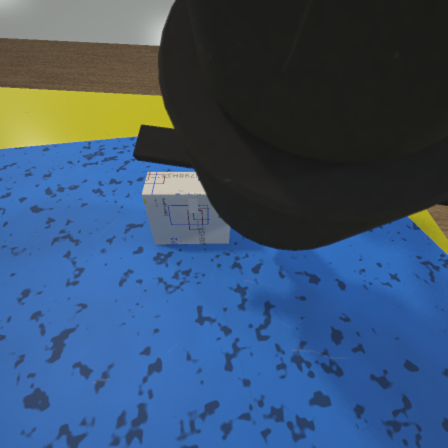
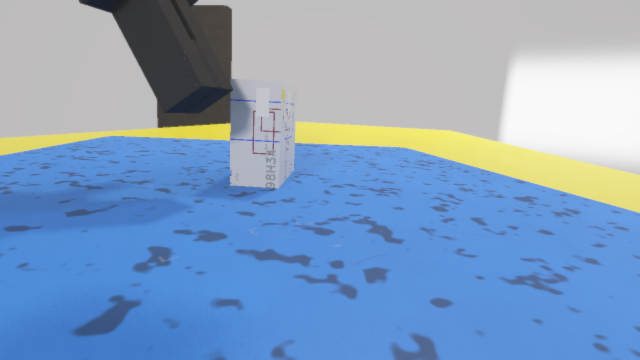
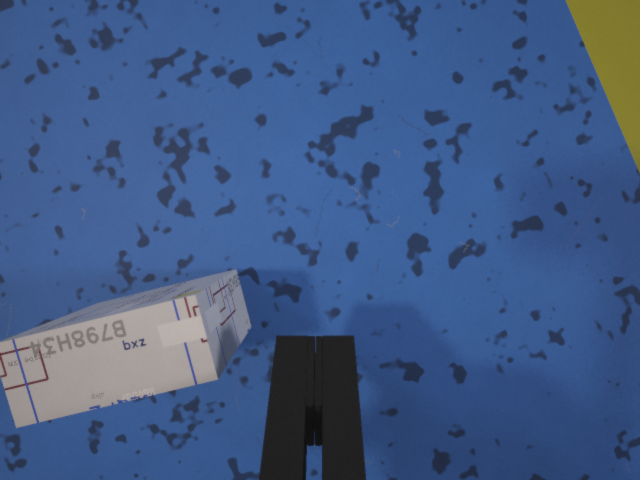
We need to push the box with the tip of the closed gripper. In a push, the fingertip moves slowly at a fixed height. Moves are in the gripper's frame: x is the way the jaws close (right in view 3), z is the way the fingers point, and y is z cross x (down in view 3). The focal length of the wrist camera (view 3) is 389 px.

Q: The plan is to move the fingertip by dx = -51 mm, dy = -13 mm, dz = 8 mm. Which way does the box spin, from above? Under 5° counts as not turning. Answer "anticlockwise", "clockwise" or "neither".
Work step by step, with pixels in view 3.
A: The push goes from [315, 357] to [160, 311].
In view 3, it goes mostly left.
The center of mass is at [146, 334]. Projected to the push's height, it's at [125, 348].
The push's line passes above the center of mass.
Pushing left, above the center of mass, turns it counterclockwise.
Answer: anticlockwise

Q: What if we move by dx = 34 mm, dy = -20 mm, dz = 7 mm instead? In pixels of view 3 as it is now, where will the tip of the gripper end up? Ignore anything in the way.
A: [423, 298]

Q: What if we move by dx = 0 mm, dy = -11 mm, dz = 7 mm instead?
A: [315, 319]
